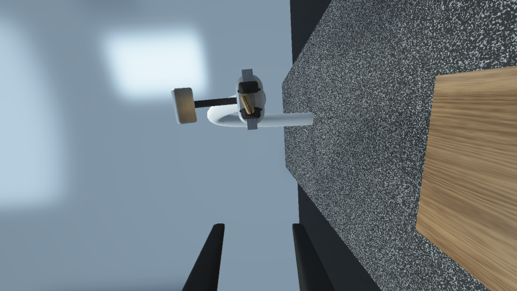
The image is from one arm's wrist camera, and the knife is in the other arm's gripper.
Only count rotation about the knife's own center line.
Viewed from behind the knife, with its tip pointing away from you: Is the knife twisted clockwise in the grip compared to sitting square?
Yes
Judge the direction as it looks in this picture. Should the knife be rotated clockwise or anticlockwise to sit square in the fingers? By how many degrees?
Clockwise, 18 degrees
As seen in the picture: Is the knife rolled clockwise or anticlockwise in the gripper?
Anticlockwise
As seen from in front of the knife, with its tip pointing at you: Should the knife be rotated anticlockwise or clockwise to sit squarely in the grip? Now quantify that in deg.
Clockwise, 18 degrees
